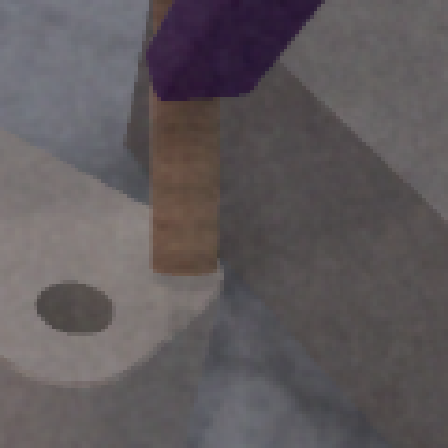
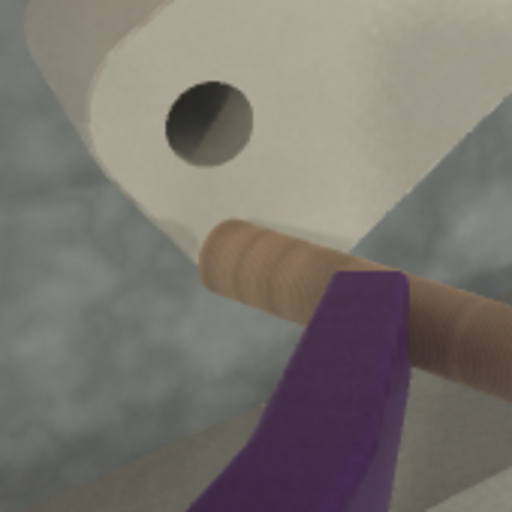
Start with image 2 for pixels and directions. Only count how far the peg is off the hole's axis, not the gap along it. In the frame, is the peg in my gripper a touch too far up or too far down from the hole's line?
down
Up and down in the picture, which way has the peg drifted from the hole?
Down
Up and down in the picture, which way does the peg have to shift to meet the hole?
Up
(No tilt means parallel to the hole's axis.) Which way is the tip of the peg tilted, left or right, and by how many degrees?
Left, 27 degrees
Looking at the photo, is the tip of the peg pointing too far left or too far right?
It's pointing too far left.
